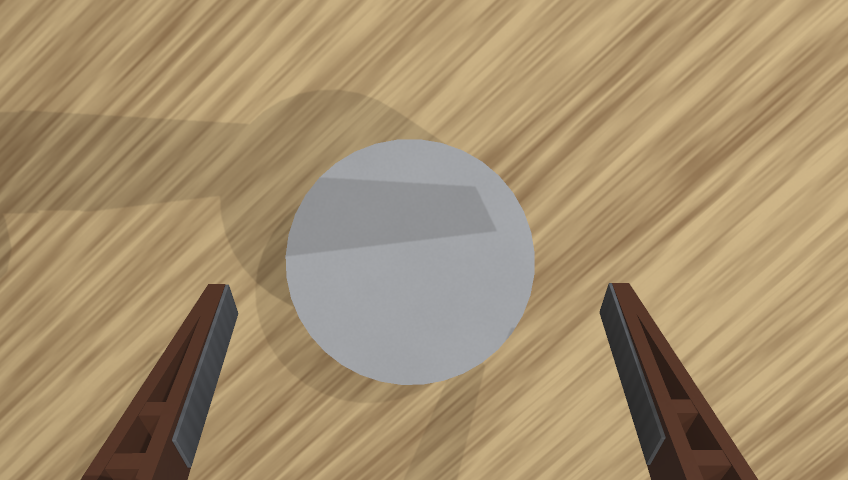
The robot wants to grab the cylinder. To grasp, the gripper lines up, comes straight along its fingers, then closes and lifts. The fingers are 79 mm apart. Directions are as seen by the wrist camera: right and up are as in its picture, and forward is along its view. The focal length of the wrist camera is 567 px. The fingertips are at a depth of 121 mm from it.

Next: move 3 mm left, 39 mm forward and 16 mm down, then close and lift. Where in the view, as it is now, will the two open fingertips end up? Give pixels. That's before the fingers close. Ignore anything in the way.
(268, 341) and (547, 340)

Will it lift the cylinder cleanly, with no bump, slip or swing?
No.

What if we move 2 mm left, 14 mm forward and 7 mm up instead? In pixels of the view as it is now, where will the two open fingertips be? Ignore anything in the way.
(244, 263) and (574, 262)

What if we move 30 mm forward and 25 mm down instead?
(271, 382) and (568, 381)

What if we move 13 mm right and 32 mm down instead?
(294, 447) and (663, 445)

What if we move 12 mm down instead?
(234, 357) and (603, 355)

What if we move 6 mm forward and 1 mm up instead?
(244, 293) and (595, 292)
